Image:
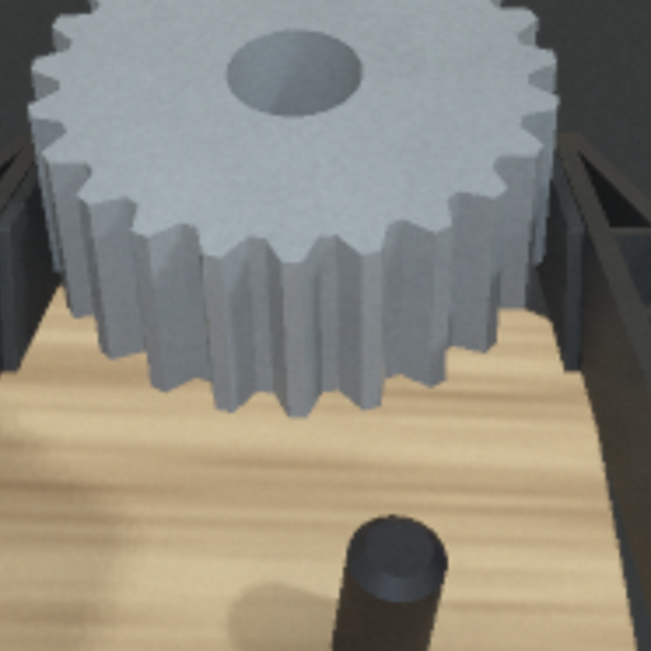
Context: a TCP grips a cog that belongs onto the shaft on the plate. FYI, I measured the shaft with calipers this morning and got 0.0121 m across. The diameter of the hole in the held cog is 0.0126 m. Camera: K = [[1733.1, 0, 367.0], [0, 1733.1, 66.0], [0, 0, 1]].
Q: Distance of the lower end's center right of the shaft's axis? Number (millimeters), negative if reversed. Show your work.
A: Lower end at [299, 224], shaft at [399, 547]
Gap along the axis ≈ 51.2 mm
Pushed straight on, it lands at [263, 534]
Its miss has a component of 136.3 px left
Scale that way ≈ 8.49 px/mm
Offset = 136.3 / 8.49 = 16.1 mm
Answer: -16.1

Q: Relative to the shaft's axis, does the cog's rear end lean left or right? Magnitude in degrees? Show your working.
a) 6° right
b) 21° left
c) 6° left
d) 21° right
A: Lower end at [299, 224]
10 mm back along its center line: [297, 149]
If it were straight, that would be at [308, 150]
The difference has a component of 11.2 px left
At about 10.48 px/mm, that's 11.2 / 10.48 = 1.1 mm
Its rear end leans asin(1.1 / 10) = 6° that way, so its lower end points right
Answer: c

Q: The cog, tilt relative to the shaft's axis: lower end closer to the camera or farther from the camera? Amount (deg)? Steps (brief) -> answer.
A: If it were straight, the cog would be seen about 46° from end-on
It's seen about 45° from end-on
Its rear end leans 46 - 45 = 1° closer to the camera, so its lower end points farther from the camera
Answer: Farther, 1°

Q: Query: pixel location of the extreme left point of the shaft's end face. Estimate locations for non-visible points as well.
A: [365, 542]

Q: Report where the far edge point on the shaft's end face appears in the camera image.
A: [402, 519]

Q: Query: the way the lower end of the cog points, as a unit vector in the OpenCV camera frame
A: [0.00, 0.77, 0.63]

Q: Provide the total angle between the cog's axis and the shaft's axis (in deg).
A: 6°
